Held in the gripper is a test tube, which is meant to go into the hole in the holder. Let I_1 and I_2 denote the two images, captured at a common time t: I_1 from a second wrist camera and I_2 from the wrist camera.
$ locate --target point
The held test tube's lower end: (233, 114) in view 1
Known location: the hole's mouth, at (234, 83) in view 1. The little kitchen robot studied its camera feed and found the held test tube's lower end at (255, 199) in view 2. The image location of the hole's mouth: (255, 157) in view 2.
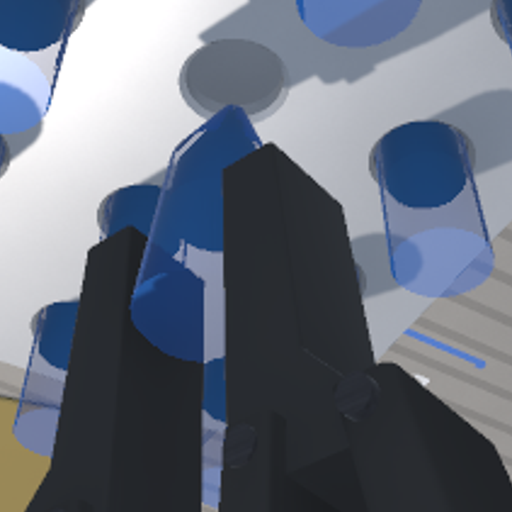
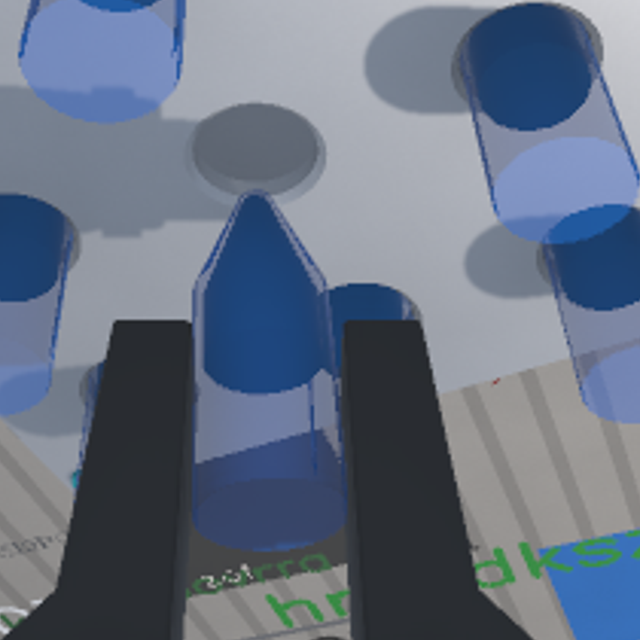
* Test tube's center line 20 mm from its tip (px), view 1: (219, 187)
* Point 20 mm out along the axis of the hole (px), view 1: (231, 156)
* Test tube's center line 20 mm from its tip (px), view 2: (261, 317)
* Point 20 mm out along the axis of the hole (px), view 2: (256, 256)
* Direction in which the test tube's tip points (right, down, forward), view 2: [-0.05, -0.70, 0.71]
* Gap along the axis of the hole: 8.9 mm
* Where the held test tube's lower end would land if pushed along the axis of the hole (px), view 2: (254, 157)
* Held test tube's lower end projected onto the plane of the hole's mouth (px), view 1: (234, 83)
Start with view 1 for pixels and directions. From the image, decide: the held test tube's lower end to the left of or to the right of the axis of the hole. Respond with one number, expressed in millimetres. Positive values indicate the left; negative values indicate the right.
-0.1
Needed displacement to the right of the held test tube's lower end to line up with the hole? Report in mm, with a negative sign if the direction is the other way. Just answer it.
-0.1
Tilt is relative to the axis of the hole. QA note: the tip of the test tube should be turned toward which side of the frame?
Left
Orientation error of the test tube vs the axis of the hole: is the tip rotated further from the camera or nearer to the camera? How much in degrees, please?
Further, 4°
